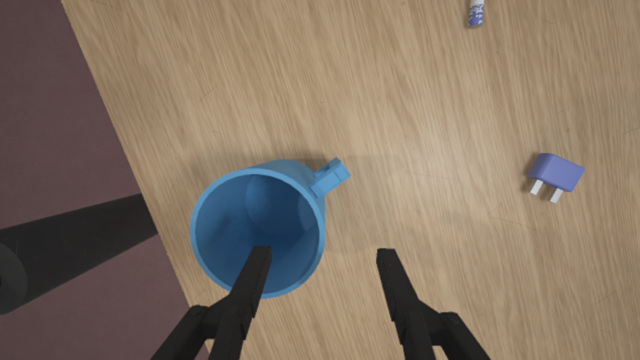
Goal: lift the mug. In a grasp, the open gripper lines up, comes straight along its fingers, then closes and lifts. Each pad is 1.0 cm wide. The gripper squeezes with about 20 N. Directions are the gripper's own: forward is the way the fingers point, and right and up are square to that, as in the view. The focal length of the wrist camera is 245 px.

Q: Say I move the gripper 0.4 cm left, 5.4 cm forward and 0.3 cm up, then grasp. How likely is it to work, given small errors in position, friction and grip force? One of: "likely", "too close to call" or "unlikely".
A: likely

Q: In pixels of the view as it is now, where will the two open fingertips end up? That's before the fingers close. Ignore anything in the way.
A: (280, 204) and (358, 205)
